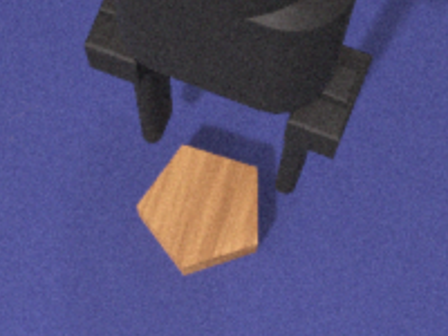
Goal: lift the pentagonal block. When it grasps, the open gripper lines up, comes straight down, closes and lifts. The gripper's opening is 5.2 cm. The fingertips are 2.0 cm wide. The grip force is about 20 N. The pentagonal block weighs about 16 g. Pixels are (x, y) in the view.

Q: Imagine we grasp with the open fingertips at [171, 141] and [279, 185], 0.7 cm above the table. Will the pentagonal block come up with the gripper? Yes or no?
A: Yes
